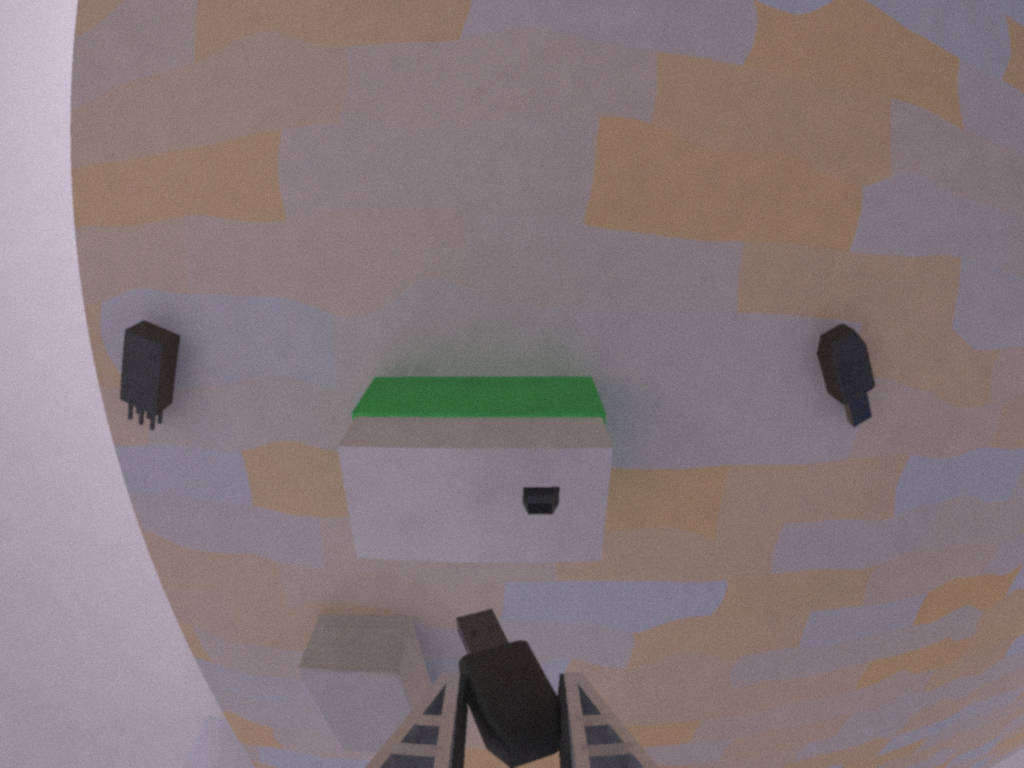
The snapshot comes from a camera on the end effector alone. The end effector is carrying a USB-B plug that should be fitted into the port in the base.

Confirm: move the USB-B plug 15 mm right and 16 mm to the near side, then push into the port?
Not yet. Tilt the USB-B plug's tail end 21 degrees left and 3 degrees to the near side, pivoting on its tip. Then make that move, and slide it straight in.
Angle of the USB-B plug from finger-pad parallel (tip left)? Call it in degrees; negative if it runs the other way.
21
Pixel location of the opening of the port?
(541, 500)
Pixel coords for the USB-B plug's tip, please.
(474, 623)
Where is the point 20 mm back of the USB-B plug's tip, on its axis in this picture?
(507, 694)
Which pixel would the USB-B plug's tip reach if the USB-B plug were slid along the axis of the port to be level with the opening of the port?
(479, 553)
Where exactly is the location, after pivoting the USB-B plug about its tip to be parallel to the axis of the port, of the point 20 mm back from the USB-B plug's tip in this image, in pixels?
(469, 696)
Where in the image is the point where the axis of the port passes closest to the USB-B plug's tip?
(546, 568)
